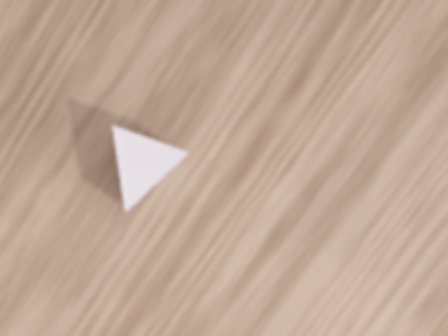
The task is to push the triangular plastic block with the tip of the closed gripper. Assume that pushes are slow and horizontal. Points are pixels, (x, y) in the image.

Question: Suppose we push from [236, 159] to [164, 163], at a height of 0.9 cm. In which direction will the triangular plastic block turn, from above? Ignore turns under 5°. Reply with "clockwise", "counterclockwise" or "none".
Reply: counterclockwise
